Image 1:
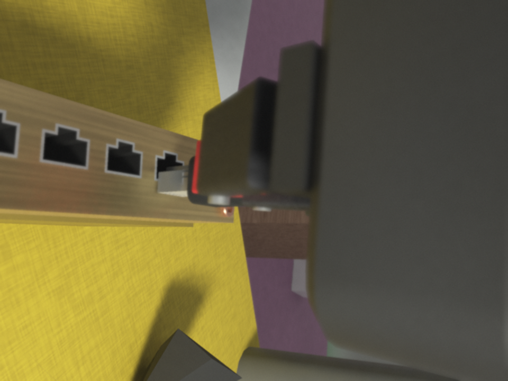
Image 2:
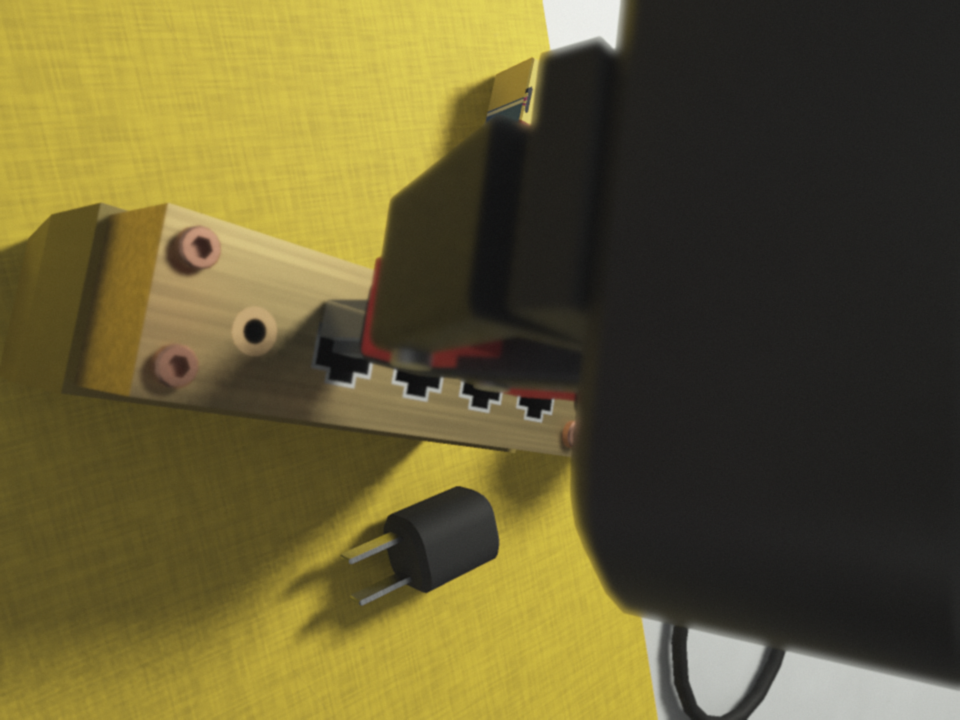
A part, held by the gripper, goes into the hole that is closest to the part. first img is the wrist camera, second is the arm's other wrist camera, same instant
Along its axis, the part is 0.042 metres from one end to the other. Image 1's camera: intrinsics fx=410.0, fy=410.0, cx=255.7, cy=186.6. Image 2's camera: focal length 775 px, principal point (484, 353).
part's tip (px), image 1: (170, 185)
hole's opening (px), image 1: (169, 170)
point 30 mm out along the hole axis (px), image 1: (243, 163)
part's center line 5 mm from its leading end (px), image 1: (181, 184)
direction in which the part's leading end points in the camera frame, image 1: [-0.84, 0.05, 0.54]
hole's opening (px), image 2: (345, 351)
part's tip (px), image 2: (348, 325)
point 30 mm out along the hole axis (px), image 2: (460, 359)
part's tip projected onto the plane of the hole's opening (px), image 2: (348, 325)
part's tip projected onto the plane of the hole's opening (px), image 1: (170, 185)

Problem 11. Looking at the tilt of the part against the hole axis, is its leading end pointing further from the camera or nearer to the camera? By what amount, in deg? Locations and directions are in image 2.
0°
